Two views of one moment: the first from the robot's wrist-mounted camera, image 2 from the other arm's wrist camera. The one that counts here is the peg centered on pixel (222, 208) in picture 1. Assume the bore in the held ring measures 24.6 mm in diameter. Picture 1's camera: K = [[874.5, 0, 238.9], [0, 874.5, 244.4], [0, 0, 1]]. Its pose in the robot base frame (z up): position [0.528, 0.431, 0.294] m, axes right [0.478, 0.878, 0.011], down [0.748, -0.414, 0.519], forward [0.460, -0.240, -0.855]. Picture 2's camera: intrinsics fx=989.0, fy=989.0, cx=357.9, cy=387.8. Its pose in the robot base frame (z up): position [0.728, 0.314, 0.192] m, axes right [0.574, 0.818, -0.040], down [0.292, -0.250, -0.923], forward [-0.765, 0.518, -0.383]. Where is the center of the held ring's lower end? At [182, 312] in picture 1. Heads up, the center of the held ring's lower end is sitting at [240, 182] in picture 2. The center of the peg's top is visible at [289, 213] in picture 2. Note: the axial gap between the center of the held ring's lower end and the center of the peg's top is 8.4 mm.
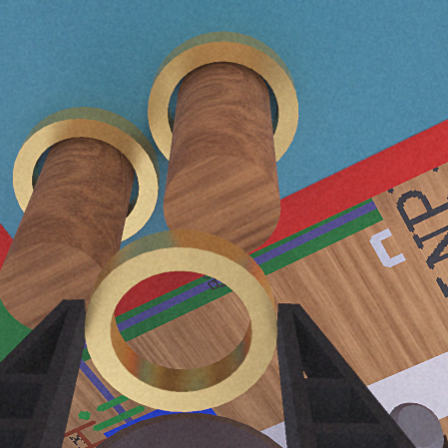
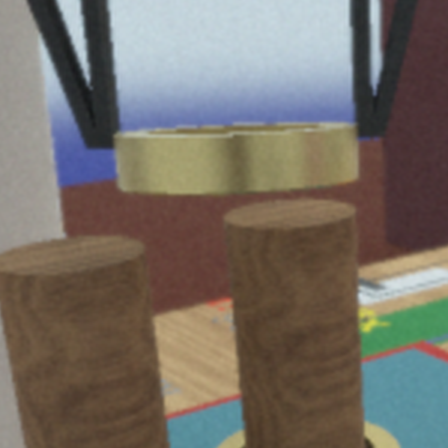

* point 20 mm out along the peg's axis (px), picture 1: [221, 269]
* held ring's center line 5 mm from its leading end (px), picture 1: [181, 327]
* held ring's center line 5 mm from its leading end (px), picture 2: [237, 145]
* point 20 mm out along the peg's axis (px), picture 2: [281, 82]
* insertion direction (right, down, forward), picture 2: [0.04, 0.92, 0.38]
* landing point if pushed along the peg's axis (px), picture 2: [245, 241]
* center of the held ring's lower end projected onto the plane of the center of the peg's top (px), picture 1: [184, 286]
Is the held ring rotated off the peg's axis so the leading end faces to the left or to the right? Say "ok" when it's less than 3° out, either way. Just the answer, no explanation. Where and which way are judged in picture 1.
ok
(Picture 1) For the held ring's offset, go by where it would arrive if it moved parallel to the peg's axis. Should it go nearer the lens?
Yes
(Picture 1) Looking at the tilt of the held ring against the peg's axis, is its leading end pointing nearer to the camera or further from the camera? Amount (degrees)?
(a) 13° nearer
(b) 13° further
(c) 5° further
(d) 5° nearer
c
